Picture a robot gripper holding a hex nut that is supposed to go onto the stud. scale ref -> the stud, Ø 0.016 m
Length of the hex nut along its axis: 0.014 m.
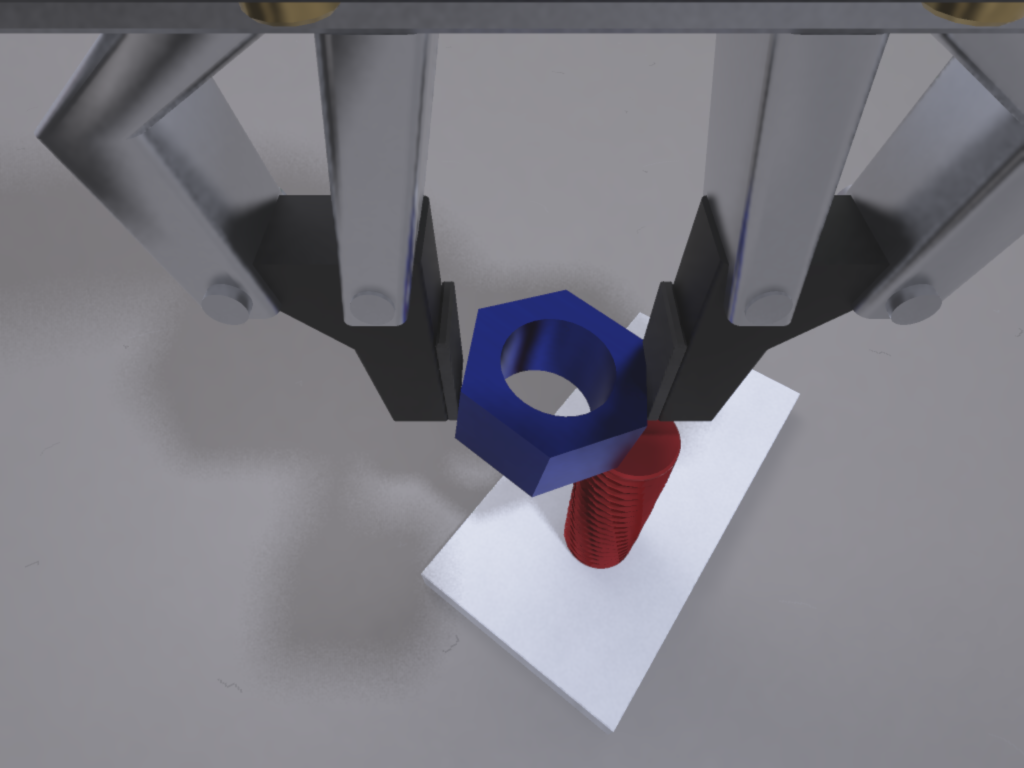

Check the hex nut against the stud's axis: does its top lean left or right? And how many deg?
Right, 8.6 degrees
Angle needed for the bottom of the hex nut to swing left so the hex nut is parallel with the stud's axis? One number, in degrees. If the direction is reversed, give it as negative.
-8.6
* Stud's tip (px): [633, 435]
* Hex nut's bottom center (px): [540, 413]
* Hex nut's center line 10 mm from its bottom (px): [553, 378]
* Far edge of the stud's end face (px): [639, 399]
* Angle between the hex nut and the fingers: 8.6 degrees
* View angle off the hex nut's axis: 32.5 degrees
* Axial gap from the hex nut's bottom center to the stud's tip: 2.1 mm
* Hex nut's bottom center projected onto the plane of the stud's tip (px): [540, 419]
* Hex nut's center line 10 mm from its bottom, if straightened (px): [543, 376]
